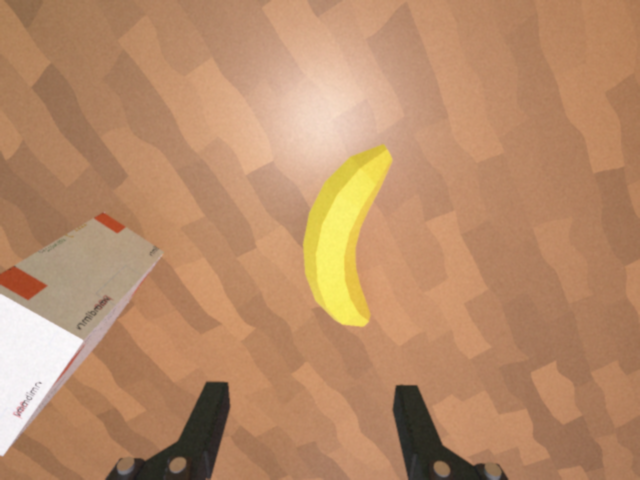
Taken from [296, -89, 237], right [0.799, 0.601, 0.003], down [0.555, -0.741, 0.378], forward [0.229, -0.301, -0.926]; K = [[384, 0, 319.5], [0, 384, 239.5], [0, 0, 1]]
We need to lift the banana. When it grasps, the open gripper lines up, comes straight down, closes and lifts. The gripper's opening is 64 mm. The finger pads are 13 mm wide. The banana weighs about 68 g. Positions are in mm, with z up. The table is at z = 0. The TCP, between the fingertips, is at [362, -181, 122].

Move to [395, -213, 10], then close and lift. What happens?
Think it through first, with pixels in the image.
Open fingertips: [279, 324] and [370, 326]
Their height above the table: 10 mm
Way in: clear.
The fingers overlap it by 7 mm from their tips.
They meet a corner or a slope.
That's too steep for friction to hold.
Answer: It slips out of the fingers as they lift.
